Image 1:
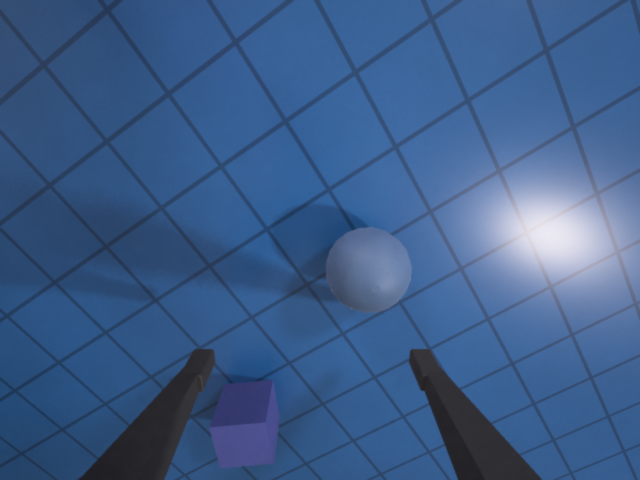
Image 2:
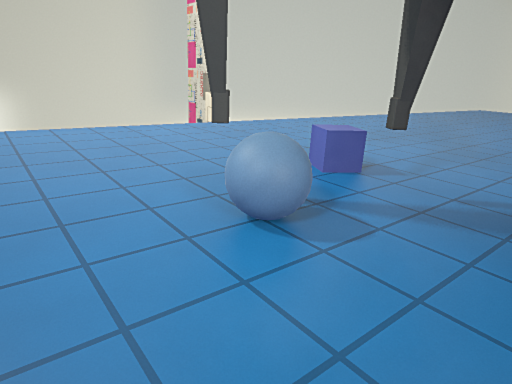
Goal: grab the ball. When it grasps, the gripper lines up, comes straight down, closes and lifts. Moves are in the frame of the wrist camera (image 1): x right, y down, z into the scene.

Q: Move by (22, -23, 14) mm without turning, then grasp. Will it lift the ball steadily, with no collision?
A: No

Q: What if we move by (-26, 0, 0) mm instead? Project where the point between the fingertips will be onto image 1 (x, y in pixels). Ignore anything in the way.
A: (260, 356)

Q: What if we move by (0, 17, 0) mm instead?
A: (312, 390)

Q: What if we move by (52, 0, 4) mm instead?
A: (413, 352)
